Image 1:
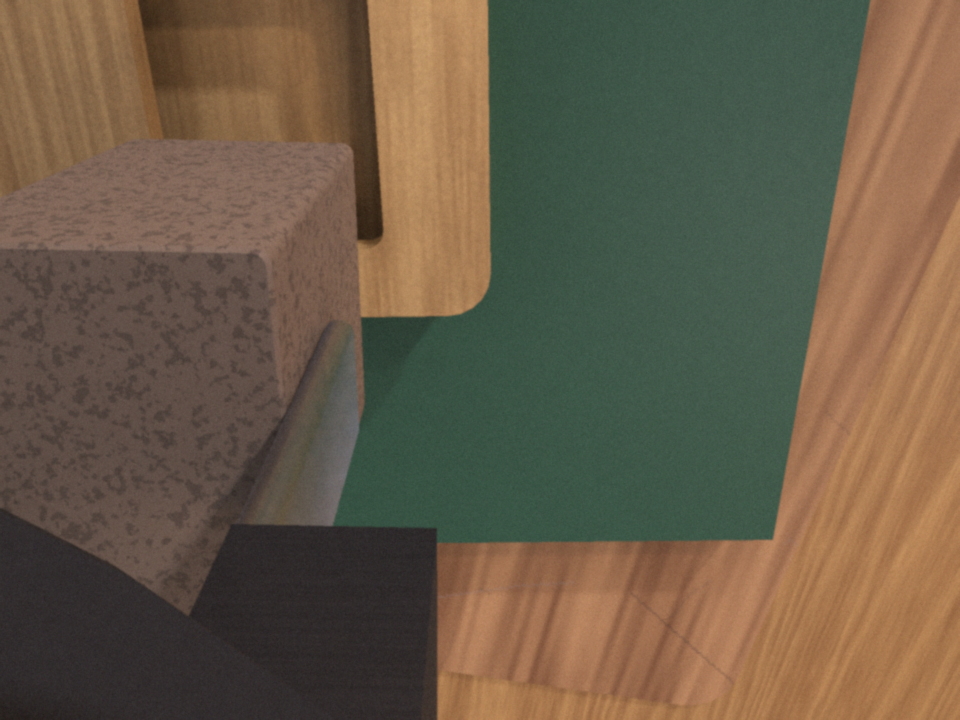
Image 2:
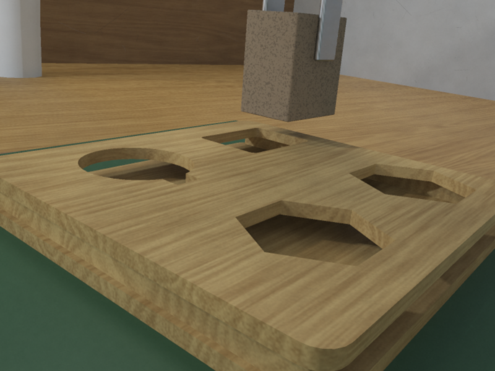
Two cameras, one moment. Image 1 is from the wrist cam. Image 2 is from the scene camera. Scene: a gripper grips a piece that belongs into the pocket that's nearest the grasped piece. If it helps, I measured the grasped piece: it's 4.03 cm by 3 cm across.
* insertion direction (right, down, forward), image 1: [0.00, -0.43, 0.90]
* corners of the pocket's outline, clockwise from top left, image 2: (199, 137), (257, 127), (310, 140), (254, 153)
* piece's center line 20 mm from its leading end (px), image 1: (212, 340)
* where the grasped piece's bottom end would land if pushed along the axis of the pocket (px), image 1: (272, 260)
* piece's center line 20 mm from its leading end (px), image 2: (292, 72)

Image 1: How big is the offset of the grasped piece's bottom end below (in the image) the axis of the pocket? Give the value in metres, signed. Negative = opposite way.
0.023

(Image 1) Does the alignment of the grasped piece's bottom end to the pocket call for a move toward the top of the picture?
yes
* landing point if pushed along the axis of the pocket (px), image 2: (286, 133)
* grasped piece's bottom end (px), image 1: (254, 284)
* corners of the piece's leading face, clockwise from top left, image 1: (125, 138), (353, 142), (365, 409), (169, 406)
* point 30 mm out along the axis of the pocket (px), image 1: (188, 143)
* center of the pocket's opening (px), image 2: (256, 139)
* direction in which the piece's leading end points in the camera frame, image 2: [-0.07, 0.95, 0.31]

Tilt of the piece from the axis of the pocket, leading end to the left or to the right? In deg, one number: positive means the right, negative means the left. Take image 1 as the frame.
-1
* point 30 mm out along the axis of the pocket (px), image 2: (262, 75)

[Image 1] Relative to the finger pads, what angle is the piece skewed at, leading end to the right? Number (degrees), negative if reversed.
-1

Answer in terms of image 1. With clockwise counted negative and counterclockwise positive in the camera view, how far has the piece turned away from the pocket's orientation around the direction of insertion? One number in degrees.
-2°
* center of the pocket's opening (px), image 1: (259, 104)
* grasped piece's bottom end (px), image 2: (288, 112)

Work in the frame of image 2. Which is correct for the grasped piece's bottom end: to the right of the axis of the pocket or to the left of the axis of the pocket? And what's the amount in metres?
0.014 m right

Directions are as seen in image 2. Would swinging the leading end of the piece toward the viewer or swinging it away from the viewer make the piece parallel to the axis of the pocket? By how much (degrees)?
0°
